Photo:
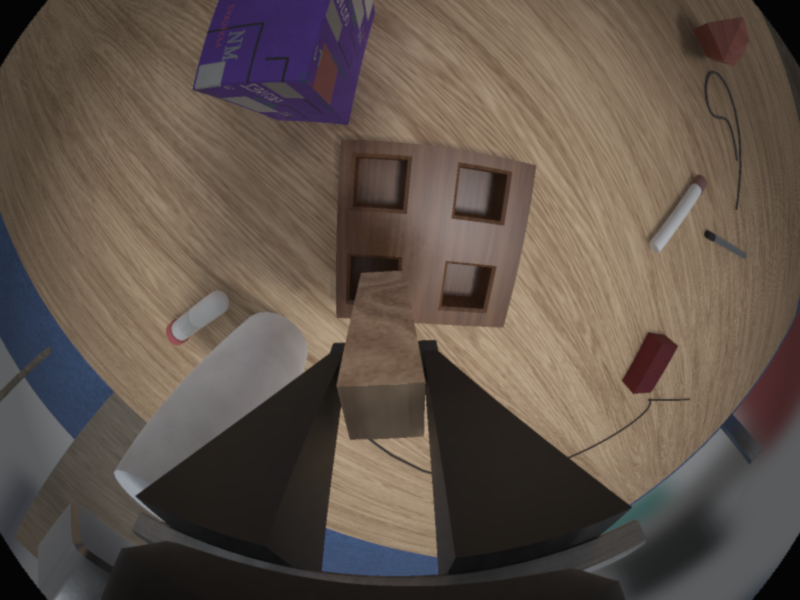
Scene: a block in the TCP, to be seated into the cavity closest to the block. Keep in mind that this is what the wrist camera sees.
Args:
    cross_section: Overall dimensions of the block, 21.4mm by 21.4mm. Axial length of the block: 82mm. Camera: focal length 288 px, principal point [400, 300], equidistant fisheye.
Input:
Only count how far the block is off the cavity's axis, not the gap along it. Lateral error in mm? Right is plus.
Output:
6.1 mm
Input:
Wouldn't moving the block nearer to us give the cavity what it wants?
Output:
Yes
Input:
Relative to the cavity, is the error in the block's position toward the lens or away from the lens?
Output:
Away from the lens
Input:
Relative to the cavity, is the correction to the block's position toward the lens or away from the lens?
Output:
Toward the lens
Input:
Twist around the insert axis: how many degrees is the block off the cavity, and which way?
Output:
7.2°, counterclockwise
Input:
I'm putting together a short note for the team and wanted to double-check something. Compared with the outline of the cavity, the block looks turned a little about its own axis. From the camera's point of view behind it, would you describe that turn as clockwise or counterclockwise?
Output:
Counterclockwise
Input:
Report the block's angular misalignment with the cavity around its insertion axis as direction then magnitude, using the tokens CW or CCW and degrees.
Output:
CCW 7.2
